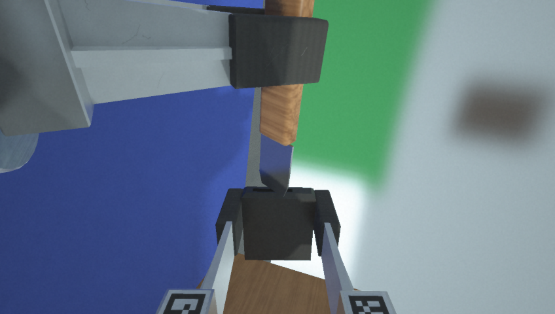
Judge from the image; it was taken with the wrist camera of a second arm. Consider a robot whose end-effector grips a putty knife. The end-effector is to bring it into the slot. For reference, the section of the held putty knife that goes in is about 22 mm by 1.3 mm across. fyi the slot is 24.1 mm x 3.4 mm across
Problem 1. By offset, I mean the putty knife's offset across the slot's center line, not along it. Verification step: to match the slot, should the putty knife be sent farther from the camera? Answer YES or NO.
YES

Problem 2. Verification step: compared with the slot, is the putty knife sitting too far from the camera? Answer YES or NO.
NO

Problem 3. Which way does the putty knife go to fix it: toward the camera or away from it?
Away from the camera, 2.0 mm.

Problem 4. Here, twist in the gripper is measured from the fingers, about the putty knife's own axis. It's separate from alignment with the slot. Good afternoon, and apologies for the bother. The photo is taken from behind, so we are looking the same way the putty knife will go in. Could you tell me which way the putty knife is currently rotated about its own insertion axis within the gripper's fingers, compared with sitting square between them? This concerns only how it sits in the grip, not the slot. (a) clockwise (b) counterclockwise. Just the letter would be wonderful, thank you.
b

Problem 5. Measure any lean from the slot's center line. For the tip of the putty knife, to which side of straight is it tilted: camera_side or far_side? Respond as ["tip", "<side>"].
["tip", "far_side"]

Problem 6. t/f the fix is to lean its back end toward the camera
false

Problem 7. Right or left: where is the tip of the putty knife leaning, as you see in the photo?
left

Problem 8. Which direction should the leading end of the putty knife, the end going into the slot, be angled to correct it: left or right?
right

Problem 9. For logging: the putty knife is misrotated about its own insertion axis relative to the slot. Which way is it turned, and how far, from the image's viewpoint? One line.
clockwise 41 degrees

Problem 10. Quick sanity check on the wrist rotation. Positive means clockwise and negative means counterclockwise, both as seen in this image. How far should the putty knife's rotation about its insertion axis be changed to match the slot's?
-41°

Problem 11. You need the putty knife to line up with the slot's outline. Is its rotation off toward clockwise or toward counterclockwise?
It's off toward clockwise.
